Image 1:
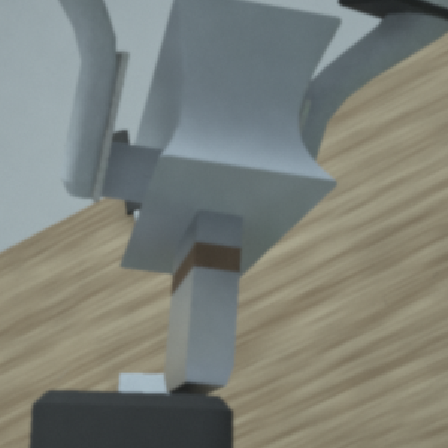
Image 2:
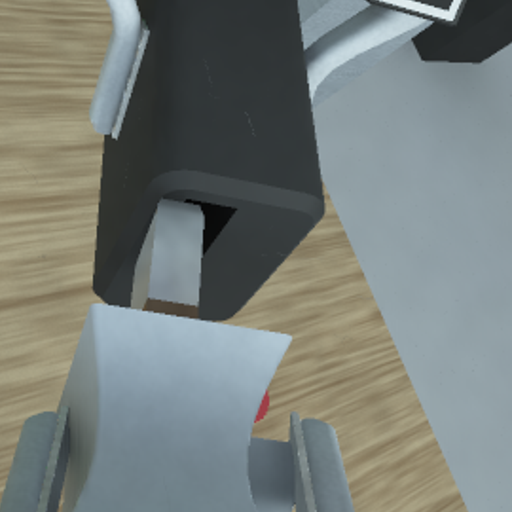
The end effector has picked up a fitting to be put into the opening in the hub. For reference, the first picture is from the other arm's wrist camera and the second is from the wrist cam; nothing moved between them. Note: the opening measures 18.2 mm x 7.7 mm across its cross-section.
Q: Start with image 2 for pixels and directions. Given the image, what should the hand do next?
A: Tilt the fitting's back end 4.3° right, pivoting on its tip. Twist it 6.6° clockwise, as seen from its back end. Move the fitting 3.1 mm right and 4.3 mm to the far side. Then slide it straight in.
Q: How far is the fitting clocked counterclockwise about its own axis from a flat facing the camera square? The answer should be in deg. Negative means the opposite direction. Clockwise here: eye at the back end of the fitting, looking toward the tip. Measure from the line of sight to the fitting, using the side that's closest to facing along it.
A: -9.1
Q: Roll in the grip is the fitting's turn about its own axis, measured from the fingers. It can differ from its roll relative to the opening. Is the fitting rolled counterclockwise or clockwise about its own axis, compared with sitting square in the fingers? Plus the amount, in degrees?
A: 12.0° clockwise
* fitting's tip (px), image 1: (194, 389)
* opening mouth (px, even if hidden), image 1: (162, 399)
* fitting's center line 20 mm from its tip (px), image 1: (204, 256)
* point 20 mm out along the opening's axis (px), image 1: (165, 267)
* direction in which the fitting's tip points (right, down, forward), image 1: [-0.10, 0.97, -0.24]
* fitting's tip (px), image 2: (169, 227)
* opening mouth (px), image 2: (190, 235)
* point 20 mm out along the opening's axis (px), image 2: (191, 367)
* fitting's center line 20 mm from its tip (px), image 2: (156, 363)
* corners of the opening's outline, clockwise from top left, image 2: (186, 198), (237, 208), (194, 268), (147, 260)
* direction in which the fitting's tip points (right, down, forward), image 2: [0.07, -0.76, 0.64]
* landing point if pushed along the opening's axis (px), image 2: (169, 219)
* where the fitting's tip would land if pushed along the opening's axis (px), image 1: (194, 398)
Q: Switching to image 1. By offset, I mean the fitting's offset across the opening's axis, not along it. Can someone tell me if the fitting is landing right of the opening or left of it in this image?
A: It's landing right of it.
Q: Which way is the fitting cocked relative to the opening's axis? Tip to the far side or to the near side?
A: near side
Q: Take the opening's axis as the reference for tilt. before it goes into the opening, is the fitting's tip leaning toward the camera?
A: yes
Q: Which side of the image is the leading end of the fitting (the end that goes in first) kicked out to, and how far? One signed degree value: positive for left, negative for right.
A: 3.6°
